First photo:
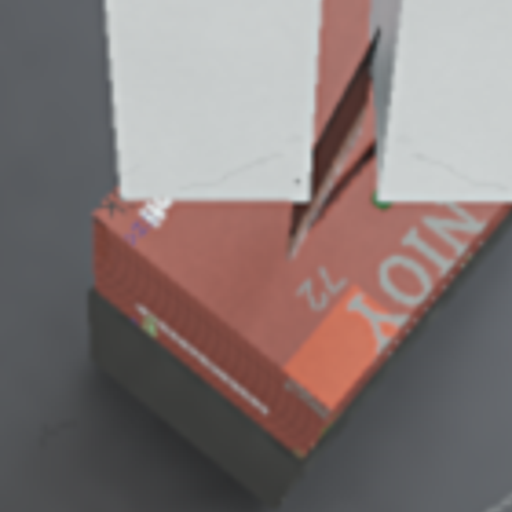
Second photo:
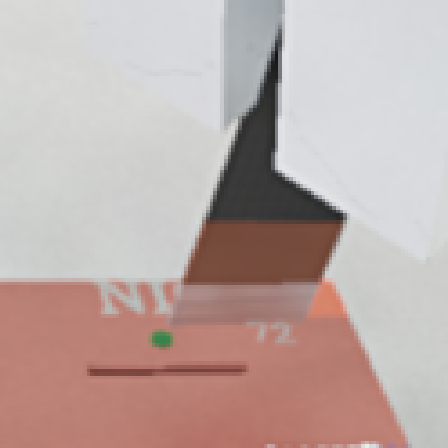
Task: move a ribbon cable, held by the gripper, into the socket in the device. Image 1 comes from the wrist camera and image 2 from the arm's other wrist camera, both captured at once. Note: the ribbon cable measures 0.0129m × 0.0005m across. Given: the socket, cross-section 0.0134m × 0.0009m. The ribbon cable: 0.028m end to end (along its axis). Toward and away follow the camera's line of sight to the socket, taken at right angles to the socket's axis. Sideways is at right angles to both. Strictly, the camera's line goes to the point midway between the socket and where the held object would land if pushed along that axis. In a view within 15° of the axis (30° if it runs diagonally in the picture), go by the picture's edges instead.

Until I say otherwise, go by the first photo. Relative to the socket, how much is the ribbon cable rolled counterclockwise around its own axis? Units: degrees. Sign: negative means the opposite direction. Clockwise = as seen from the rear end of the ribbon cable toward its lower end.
11

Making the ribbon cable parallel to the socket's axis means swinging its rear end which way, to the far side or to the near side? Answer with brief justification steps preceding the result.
If it were straight, the ribbon cable would be seen about 21° from end-on
It's seen about 13° from end-on
Its rear end leans 21 - 13 = 8° to the near side, so its lower end points to the far side
So: far side

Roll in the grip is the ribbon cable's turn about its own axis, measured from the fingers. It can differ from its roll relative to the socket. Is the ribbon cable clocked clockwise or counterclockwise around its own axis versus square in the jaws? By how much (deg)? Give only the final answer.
28° clockwise

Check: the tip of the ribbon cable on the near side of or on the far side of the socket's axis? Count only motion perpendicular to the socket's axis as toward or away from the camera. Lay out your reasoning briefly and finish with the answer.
The first photo: lower end at (323, 195), socket at (351, 173)
The second photo: lower end at (236, 322), socket at (170, 368)
Let g be the gap along the axis, d the offset away from the first photo's camera, and s the offset to the right in the first photo
s ≈ -1.5 mm
In the first photo it looks -2.5 mm out along the axis: 0.37 g + 0.93 d + 0.01 s = -2.5
In the second photo it looks 4.7 mm out along the axis: 0.78 g - 0.39 d + 0.49 s = 4.7
Solving: g = 4.7 mm, d = -4.5 mm
So: near side

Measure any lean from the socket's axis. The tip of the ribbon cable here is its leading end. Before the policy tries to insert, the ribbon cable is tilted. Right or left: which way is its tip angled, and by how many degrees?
Right, 2 degrees

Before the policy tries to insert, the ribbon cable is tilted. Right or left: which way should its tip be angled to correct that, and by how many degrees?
Left, 2 degrees
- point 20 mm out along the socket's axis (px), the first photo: (387, 83)
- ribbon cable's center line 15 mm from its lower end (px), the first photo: (331, 150)
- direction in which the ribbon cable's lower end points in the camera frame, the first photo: [0.00, 0.10, 0.99]
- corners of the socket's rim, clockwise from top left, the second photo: (89, 366), (247, 363), (250, 370), (91, 373)
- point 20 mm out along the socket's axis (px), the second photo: (211, 161)
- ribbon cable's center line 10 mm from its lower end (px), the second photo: (276, 221)
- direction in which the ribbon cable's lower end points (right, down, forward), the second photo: [-0.30, 0.76, 0.57]
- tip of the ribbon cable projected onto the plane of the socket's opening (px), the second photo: (226, 367)
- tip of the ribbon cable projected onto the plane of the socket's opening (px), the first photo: (317, 213)

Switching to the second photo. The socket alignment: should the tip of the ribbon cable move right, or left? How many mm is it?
4.5 mm left

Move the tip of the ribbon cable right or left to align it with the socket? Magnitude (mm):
4.5 mm left
